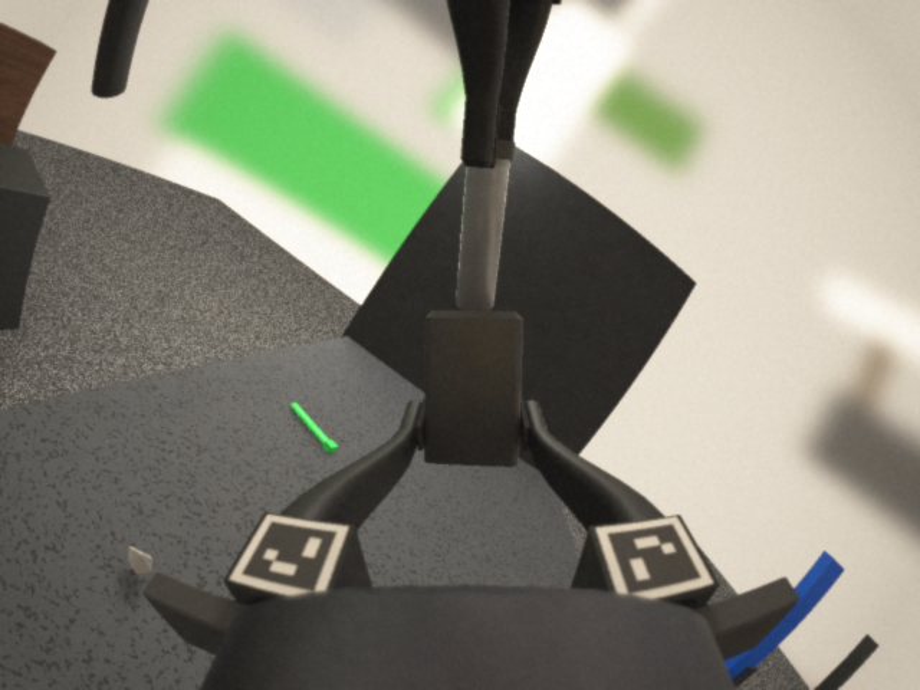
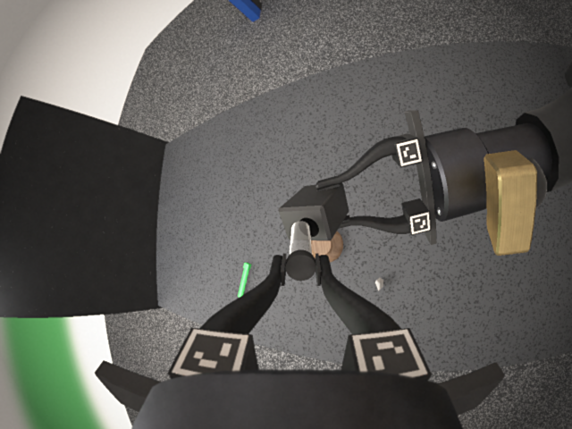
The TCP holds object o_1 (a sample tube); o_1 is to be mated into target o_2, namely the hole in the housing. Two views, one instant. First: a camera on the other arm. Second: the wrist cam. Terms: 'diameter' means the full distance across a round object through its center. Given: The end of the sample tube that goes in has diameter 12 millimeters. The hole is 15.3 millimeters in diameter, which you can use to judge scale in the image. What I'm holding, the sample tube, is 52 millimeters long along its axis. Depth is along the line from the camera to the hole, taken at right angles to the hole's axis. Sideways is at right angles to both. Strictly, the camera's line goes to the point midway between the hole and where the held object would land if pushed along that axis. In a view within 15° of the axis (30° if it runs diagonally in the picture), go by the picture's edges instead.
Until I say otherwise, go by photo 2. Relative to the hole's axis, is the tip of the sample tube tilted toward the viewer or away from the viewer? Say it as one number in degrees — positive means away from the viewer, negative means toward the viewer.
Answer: 26.8

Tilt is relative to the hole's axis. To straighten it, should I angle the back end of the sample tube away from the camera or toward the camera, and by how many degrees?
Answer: Away from the camera, 26.8 degrees
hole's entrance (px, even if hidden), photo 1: [471, 313]
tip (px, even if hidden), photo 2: [300, 228]
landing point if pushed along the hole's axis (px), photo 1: [474, 314]
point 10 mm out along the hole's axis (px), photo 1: [471, 281]

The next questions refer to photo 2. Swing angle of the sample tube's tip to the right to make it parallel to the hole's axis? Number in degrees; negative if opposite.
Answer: 14.2
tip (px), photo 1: [474, 305]
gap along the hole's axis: 2.9 mm
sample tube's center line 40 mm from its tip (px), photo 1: [486, 179]

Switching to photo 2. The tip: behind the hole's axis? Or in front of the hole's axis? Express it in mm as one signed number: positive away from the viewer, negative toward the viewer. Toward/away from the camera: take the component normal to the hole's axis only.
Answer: 3.0
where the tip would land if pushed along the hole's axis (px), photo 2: [302, 226]
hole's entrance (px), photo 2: [308, 227]
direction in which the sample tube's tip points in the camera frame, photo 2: [0.06, -0.30, 0.95]
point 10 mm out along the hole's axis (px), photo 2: [302, 235]
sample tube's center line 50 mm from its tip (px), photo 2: [300, 266]
